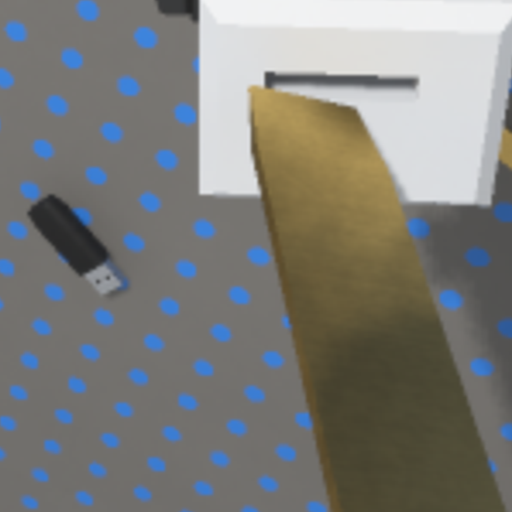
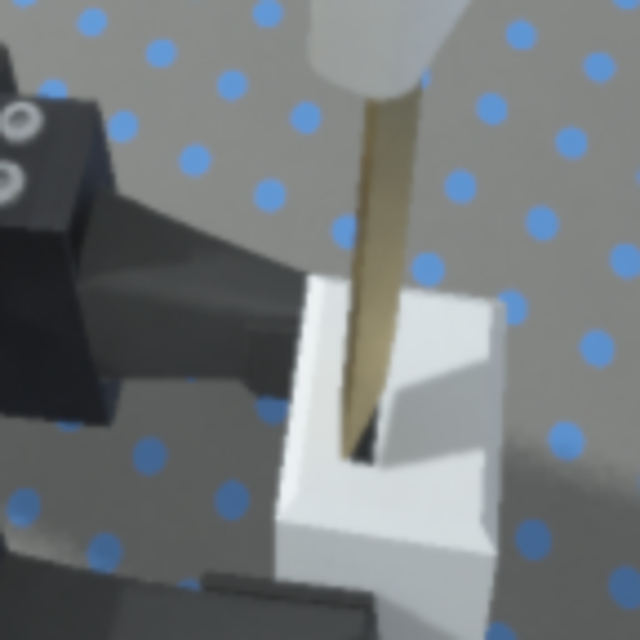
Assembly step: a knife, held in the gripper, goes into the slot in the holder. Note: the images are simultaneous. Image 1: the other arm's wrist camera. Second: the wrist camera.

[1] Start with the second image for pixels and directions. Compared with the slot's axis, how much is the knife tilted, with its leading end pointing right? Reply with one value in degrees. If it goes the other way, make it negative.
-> -1
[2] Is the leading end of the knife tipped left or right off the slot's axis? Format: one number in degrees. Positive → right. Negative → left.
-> -1
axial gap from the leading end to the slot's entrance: 2 mm
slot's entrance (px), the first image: [341, 87]
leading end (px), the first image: [302, 98]
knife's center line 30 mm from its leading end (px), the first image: [384, 387]
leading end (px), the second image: [363, 423]
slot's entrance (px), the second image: [367, 402]
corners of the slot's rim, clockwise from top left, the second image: [361, 341], [386, 345], [374, 466], [347, 462]
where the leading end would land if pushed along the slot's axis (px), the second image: [363, 433]
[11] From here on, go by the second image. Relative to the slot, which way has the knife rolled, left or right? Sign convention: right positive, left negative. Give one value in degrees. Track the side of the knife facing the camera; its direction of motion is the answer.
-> -20
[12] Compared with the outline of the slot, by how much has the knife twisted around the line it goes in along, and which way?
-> Clockwise, 20°.
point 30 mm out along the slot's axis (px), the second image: [378, 223]
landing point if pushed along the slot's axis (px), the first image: [302, 85]
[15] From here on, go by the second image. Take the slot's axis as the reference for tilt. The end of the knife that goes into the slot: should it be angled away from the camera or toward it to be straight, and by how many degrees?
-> Away from the camera, 10°
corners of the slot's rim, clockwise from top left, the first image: [265, 72], [419, 77], [416, 103], [264, 97]
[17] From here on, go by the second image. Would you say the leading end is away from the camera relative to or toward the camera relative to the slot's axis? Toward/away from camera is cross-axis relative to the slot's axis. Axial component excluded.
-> toward
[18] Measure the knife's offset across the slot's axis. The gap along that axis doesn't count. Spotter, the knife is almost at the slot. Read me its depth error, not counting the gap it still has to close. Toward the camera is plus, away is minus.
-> +3 mm
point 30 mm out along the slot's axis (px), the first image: [350, 364]
